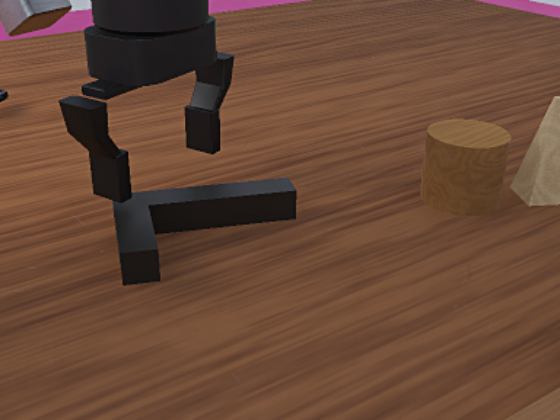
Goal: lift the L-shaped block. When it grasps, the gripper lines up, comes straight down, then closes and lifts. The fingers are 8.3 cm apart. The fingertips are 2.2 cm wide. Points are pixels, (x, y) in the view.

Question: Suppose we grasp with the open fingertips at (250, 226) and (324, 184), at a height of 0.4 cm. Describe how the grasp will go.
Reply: It slips out as the fingers close.
